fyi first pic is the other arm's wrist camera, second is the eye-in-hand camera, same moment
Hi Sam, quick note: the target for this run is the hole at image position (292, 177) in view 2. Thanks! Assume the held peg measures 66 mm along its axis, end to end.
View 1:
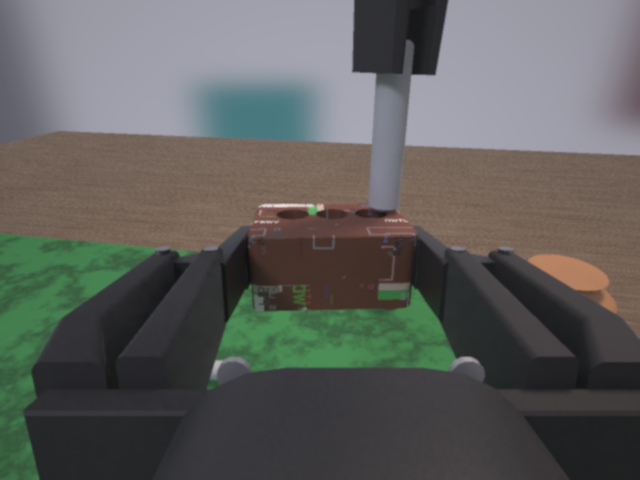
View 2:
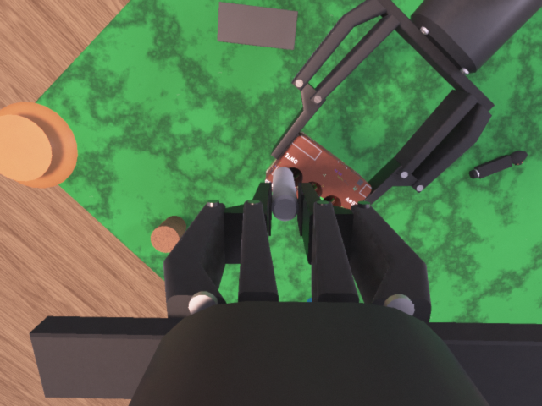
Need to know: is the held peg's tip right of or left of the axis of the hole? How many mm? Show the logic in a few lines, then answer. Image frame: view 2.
Tip at [283, 176], hole at [292, 177]
Gap along the axis ≈ 1.3 mm
Pushed straight in, it lands at [282, 175]
Its miss has a component of 9.6 px left
Scale that way ≈ 1.46 px/mm
Offset = 9.6 / 1.46 = 6.6 mm
So: left, 6.6 mm

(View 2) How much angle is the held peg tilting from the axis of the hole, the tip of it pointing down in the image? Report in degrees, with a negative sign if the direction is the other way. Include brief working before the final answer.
Tip at [283, 176]
50 mm back along its center line: [284, 199]
If it were straight, that would be at [284, 199]
The difference has a component of 0.7 px up in the image
At about 1.77 px/mm, that's 0.7 / 1.77 = 0.4 mm
Its tail end leans asin(0.4 / 50) = 0° that way
So: 0

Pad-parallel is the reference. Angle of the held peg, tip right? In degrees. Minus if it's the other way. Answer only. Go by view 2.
0
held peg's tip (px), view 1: [383, 208]
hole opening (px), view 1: [370, 213]
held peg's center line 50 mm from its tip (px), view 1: [392, 86]
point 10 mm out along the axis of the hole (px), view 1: [372, 190]
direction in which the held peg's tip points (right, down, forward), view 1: [-0.01, 0.93, 0.37]
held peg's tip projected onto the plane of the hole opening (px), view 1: [383, 211]

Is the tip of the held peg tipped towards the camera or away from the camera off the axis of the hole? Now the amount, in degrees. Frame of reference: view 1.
0 degrees
